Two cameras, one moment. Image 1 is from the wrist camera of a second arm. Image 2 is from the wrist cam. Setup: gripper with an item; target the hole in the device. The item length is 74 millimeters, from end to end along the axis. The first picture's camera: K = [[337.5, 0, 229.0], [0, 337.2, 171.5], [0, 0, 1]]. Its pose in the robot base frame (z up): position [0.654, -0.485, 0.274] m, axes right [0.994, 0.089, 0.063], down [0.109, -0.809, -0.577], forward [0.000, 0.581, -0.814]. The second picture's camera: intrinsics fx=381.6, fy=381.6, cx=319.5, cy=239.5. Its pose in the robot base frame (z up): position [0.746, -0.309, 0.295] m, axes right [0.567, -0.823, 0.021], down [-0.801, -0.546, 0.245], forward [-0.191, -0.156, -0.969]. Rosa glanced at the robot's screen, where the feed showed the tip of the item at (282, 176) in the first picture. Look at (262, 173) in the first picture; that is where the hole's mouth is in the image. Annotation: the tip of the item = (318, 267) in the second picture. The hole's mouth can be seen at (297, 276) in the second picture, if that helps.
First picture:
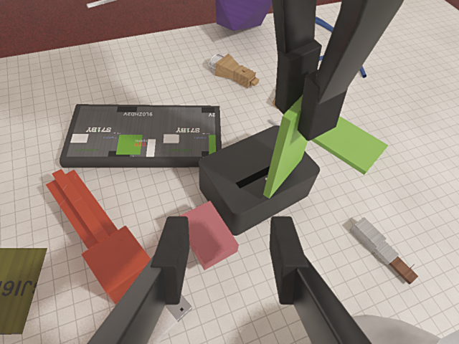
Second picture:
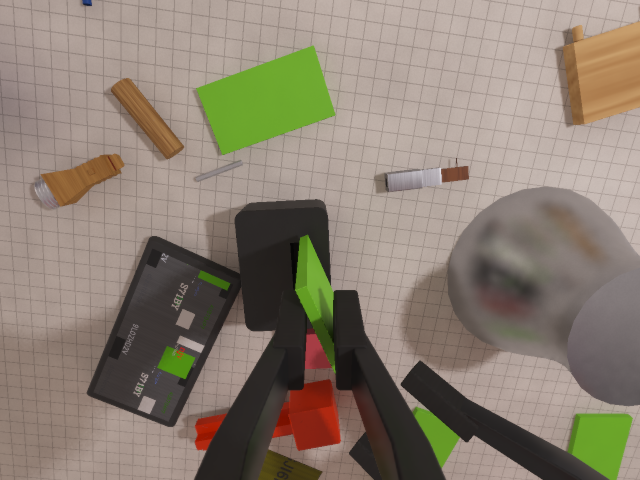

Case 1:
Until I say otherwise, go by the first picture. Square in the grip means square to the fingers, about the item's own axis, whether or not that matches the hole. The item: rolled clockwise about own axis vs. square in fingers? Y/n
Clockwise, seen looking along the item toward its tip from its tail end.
No

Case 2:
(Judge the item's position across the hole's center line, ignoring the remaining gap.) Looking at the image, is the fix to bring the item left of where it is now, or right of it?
The fix is to bring it left.

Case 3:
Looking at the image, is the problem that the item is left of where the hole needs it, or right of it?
It's right of it.

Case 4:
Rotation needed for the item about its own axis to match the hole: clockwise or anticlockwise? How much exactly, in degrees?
Clockwise, 20 deg

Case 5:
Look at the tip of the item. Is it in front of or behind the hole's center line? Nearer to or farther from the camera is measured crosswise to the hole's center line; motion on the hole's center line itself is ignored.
In front

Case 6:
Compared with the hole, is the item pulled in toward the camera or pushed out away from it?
Pulled in

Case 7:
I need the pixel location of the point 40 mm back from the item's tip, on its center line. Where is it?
(294, 138)

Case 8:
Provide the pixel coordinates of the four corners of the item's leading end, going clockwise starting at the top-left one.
(295, 156), (301, 159), (269, 198), (263, 194)

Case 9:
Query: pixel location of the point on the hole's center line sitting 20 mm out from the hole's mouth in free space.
(266, 156)

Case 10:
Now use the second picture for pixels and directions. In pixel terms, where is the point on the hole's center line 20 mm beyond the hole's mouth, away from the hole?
(295, 288)

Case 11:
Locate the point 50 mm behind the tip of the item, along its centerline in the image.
(320, 305)

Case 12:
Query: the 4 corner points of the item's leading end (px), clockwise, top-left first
(299, 237), (307, 234), (335, 296), (327, 299)

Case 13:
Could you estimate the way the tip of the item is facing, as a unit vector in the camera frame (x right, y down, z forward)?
[-0.03, -0.27, 0.96]

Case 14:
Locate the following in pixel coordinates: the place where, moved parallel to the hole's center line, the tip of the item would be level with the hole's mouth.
(317, 263)

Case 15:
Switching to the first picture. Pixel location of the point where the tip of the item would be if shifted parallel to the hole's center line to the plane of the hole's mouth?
(280, 182)

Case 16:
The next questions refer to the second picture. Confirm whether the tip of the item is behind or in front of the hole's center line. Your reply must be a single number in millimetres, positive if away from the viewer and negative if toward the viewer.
-8

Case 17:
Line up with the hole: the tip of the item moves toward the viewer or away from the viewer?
Away
